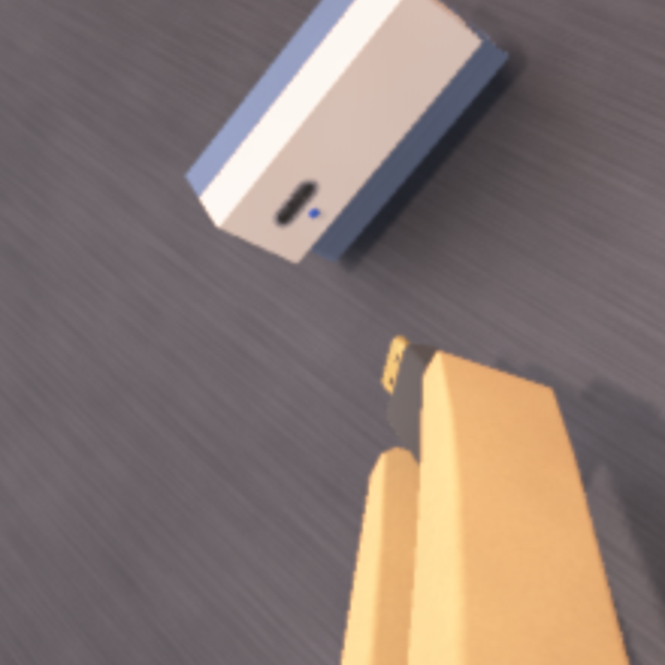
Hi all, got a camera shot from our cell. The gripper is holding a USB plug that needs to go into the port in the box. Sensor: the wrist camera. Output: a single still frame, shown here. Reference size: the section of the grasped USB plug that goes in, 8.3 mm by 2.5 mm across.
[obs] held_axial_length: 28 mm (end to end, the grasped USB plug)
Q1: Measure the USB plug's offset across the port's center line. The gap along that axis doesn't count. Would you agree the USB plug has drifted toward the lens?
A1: Yes
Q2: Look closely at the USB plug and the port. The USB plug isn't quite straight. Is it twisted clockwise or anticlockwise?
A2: anticlockwise
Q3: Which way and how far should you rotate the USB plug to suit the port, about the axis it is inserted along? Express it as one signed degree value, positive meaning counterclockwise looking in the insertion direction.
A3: -23°
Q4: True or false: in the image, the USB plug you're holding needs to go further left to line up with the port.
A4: False
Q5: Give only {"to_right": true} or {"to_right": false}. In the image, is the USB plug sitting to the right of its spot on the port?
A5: {"to_right": false}
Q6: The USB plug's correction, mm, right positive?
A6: 1.3 mm
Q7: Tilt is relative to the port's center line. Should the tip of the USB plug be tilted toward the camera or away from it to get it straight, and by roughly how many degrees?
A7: Toward the camera, 21°
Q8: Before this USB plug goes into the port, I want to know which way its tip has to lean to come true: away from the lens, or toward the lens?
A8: Toward the lens
